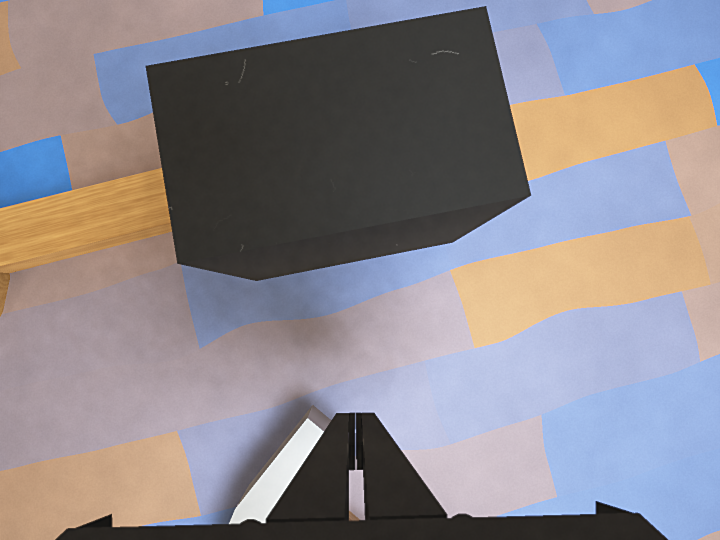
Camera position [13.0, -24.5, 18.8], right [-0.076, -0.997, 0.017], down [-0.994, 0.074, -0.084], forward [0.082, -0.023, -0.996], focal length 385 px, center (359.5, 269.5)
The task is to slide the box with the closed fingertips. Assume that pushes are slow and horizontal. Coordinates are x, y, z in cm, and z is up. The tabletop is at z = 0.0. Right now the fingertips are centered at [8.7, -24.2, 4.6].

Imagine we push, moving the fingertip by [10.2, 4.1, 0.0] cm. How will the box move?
It slides, and turns clockwise by about 45° (seen from above).

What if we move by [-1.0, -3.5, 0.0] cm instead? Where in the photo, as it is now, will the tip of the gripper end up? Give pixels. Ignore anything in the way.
[453, 444]

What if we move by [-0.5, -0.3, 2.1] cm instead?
[367, 462]

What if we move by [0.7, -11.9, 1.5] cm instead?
[714, 385]

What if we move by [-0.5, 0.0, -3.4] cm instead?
[355, 411]

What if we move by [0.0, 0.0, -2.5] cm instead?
[355, 404]

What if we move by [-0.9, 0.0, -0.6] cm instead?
[357, 443]

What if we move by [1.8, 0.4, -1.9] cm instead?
[343, 365]

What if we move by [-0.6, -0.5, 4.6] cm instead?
[380, 506]
